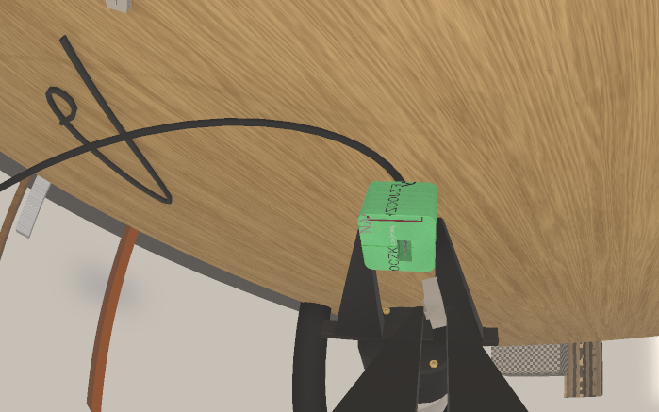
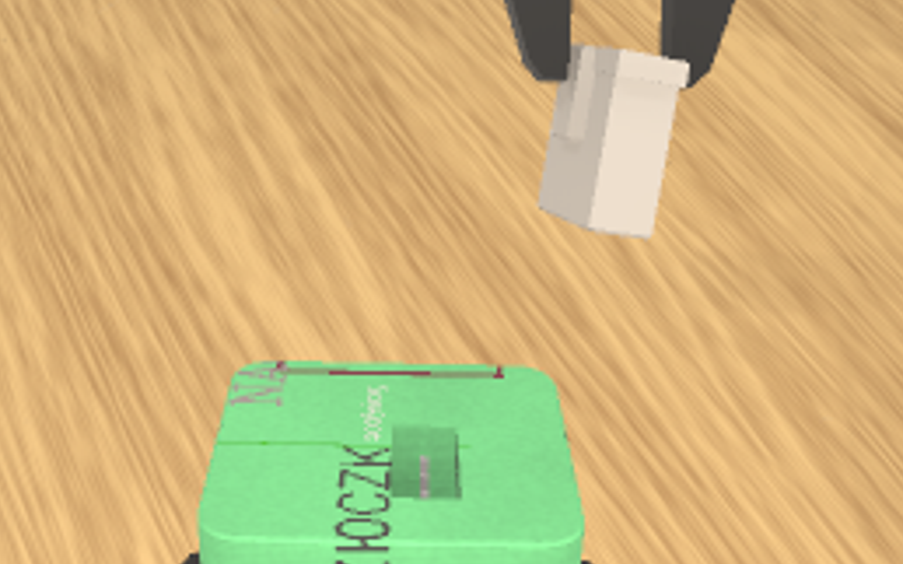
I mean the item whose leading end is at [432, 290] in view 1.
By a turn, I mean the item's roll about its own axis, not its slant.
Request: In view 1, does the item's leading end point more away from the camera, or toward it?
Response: away

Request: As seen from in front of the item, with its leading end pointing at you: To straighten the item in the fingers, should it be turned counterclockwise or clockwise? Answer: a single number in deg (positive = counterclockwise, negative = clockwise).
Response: 14

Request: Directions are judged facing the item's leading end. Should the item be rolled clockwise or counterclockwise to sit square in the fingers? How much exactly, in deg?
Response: 14 degrees counterclockwise

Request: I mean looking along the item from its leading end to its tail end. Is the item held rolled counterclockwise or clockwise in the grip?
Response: clockwise

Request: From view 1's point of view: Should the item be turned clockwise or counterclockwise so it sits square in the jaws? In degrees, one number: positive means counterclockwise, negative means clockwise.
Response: -14
